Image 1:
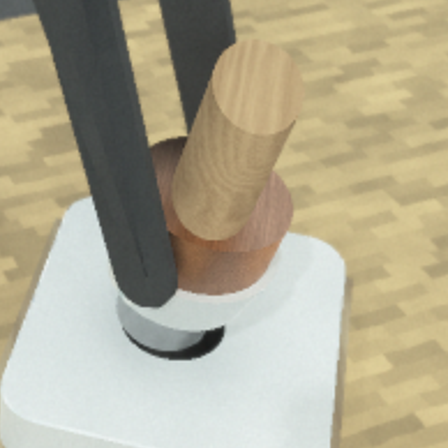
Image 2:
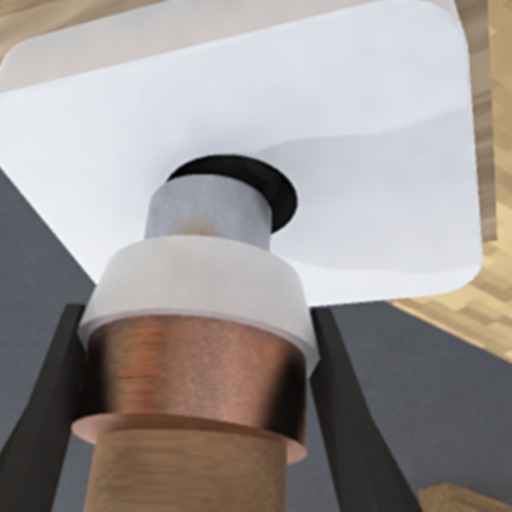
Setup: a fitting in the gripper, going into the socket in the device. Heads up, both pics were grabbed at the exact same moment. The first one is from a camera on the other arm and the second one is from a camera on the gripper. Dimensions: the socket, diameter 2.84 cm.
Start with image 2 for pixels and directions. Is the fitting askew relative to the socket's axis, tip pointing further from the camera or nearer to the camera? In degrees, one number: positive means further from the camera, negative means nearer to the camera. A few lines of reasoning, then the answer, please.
If it were straight, the fitting would be seen about 51° from end-on
It's seen about 59° from end-on
Its tail end leans 59 - 51 = 8° further from the camera, so its tip points nearer to the camera
So: -8
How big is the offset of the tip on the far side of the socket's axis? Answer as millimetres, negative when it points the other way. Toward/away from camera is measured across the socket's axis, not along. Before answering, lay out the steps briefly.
Image 2: tip at (210, 207), socket at (229, 201)
Image 1: tip at (160, 316), socket at (172, 321)
Let g be the gap along the axis, d the offset away from image 2's camera, and s the offset to the right in image 2
s ≈ -3.9 mm
In image 2 it looks 1.6 mm out along the axis: 0.76 g + 0.64 d + 0.01 s = 1.6
In image 1 it looks -3.5 mm across the axis (right is positive): 0.92 d + 0.39 s = -3.5
Solving: g = 4.0 mm, d = -2.2 mm
So: -2.2
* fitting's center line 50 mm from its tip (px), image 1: (219, 176)
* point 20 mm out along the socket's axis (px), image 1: (184, 267)
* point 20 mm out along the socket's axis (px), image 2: (222, 281)
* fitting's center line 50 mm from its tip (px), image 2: (185, 474)
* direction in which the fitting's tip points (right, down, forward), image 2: [0.10, -0.82, 0.56]
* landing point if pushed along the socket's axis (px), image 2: (211, 192)
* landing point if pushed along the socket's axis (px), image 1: (158, 326)
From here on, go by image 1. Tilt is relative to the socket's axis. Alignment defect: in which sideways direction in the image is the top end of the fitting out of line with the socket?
Right
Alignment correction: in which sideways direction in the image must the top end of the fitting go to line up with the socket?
Left
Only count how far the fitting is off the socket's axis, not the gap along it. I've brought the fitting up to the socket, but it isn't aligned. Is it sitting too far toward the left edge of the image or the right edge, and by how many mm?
The left edge, 3.5 mm
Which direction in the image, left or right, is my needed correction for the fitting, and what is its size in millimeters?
Right, 3.5 mm
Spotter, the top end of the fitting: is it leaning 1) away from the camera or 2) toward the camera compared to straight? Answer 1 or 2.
2
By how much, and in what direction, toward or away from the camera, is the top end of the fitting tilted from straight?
3° toward the camera
